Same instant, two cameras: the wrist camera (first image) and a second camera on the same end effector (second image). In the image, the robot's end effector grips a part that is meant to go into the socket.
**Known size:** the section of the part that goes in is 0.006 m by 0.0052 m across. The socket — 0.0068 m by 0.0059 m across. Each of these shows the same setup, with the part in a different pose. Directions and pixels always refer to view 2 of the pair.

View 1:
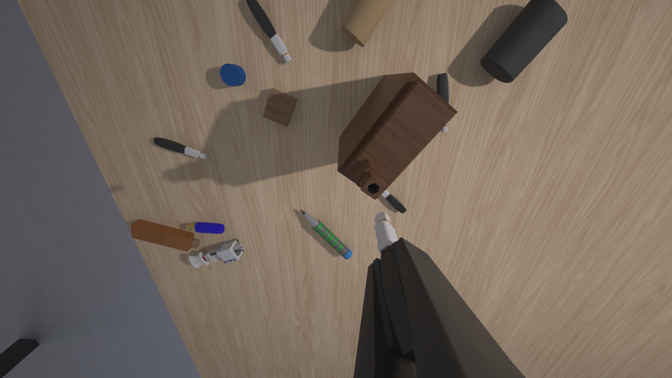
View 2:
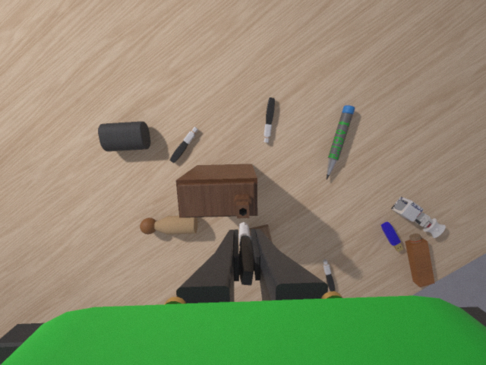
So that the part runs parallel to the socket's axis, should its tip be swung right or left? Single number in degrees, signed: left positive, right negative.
-1.0
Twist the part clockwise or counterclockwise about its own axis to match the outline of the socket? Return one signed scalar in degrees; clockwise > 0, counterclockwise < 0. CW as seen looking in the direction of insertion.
-9.0
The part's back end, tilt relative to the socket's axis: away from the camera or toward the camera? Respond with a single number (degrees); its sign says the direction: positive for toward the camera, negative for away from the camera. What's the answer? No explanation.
+0.6
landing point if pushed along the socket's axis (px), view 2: (243, 211)
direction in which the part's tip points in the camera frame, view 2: [-0.03, -0.21, 0.98]

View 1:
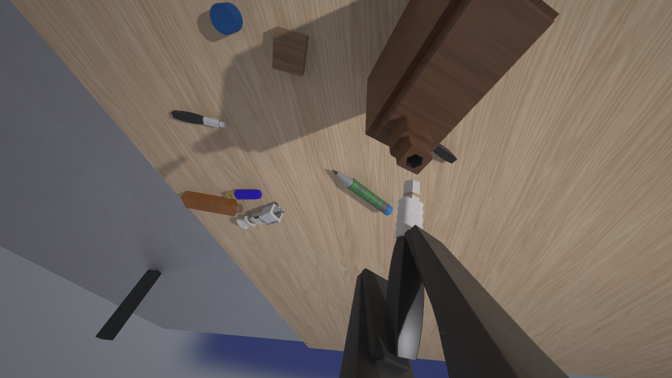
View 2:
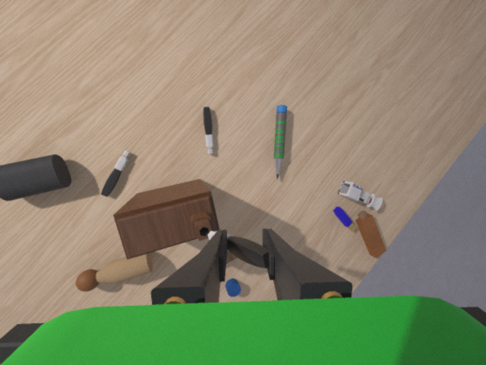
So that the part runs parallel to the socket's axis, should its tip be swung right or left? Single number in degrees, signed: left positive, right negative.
-19.3
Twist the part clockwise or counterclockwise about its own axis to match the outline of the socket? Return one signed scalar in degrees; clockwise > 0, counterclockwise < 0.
-0.2
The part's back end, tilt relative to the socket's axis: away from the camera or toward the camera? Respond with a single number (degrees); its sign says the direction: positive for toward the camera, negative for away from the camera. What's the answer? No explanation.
0.0
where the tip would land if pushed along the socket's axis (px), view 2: (209, 230)
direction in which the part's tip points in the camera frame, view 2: [-0.57, 0.00, 0.82]

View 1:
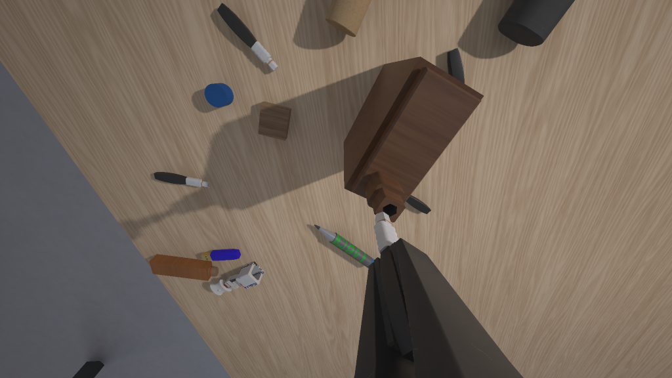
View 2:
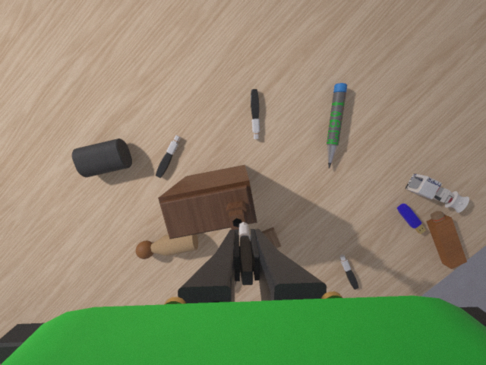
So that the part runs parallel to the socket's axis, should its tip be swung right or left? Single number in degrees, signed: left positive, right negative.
0.0
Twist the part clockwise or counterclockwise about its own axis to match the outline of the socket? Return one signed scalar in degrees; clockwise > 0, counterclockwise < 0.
-9.8
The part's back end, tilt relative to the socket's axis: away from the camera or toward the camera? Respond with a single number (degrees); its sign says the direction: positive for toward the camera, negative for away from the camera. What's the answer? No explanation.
0.0
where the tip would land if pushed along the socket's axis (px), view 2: (243, 224)
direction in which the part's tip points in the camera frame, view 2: [-0.03, -0.21, 0.98]

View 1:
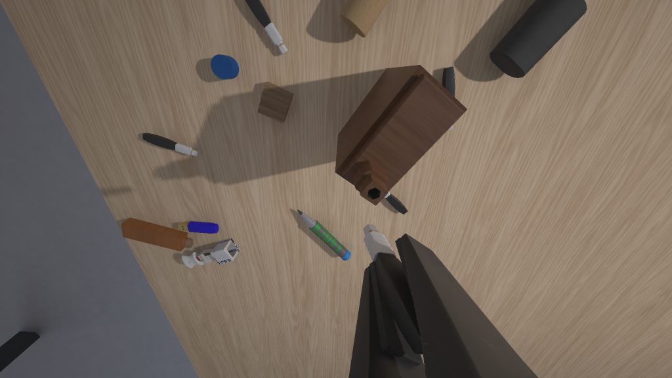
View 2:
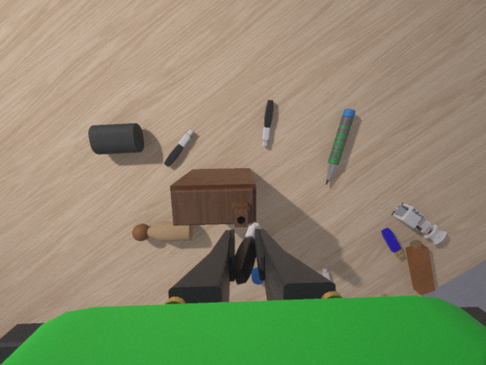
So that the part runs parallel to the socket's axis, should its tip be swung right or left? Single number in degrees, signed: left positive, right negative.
+12.2
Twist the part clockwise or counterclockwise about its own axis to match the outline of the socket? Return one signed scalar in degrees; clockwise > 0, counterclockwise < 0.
+21.3
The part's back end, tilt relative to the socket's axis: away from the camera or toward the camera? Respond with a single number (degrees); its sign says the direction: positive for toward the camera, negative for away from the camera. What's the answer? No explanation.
+1.8
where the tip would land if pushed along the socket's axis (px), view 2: (253, 216)
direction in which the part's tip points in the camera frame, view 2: [0.19, -0.20, 0.96]
